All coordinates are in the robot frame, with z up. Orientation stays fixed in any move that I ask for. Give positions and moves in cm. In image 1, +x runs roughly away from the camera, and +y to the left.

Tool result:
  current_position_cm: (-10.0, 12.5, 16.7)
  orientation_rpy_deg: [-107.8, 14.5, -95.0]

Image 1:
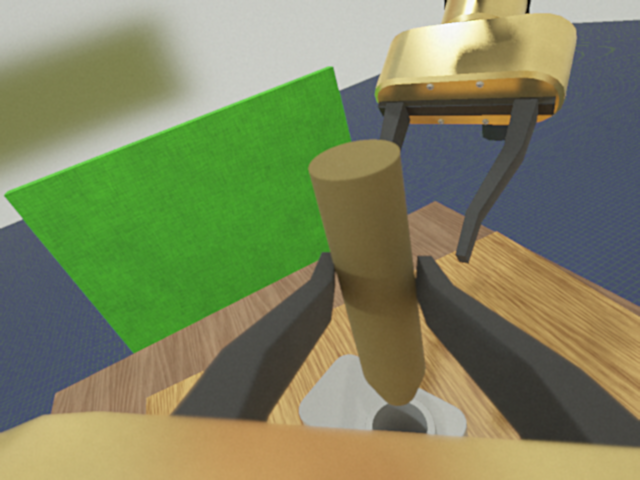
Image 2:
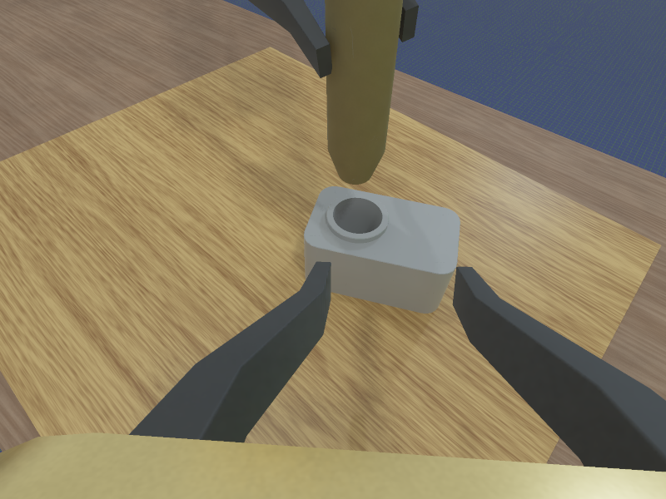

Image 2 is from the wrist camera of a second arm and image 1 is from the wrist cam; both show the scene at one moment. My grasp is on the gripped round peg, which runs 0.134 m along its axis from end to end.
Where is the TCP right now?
(-10.0, 12.5, 16.7)
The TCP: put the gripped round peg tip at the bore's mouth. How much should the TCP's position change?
(0.1, 0.5, -3.7)
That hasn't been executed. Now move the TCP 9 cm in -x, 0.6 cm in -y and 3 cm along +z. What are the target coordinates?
(-19.0, 11.9, 19.7)
